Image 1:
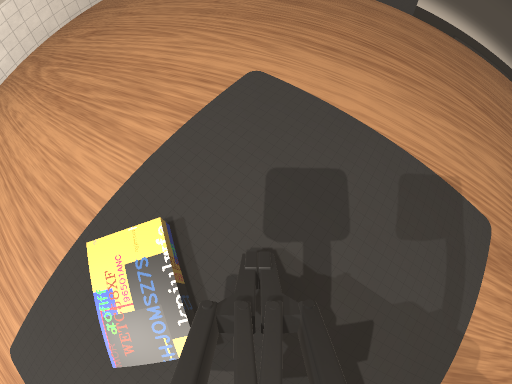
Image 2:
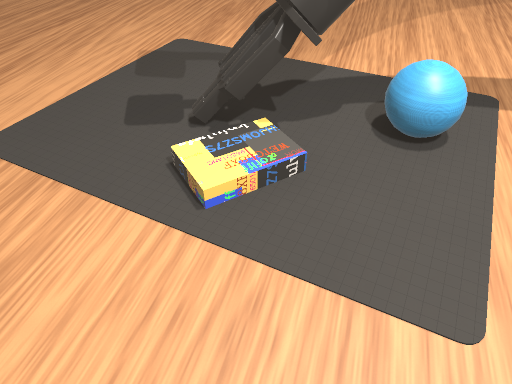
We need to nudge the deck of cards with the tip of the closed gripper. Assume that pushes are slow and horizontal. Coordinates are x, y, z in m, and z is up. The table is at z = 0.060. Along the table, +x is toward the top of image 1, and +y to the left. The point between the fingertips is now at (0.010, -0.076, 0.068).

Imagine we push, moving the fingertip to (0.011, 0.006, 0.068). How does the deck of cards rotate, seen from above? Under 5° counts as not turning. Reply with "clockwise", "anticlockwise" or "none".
anticlockwise
